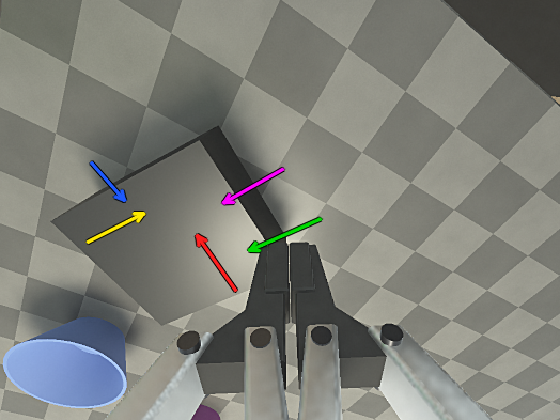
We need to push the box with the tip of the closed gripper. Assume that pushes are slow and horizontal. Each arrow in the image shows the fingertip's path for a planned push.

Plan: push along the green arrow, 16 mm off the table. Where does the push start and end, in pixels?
From (320, 219) to (249, 250)

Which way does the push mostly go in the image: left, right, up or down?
left

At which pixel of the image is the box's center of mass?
(188, 230)

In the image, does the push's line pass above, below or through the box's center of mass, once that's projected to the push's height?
Below it

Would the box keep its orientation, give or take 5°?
No
